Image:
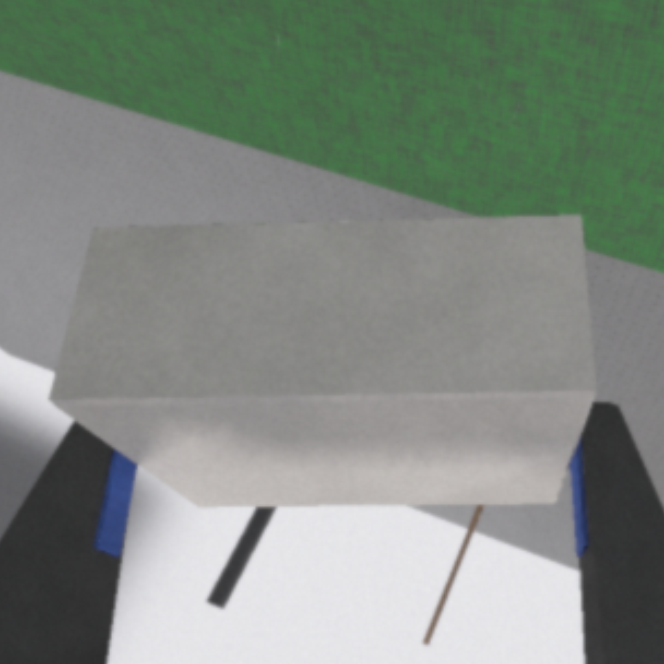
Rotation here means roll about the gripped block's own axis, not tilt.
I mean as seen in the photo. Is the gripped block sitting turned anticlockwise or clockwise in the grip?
anticlockwise
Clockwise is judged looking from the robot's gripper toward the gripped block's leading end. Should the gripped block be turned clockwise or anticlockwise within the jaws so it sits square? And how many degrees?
2 degrees clockwise
